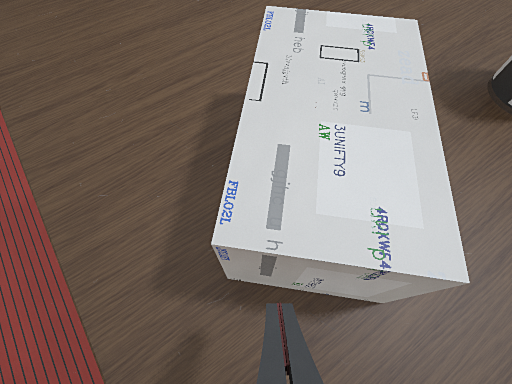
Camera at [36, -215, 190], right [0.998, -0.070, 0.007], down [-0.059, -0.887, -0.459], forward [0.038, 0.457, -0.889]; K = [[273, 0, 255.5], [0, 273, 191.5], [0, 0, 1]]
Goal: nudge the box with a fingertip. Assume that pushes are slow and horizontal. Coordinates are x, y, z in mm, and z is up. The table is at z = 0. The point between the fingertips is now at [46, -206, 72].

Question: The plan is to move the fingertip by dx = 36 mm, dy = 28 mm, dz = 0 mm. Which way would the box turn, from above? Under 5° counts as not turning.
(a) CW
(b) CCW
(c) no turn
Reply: b
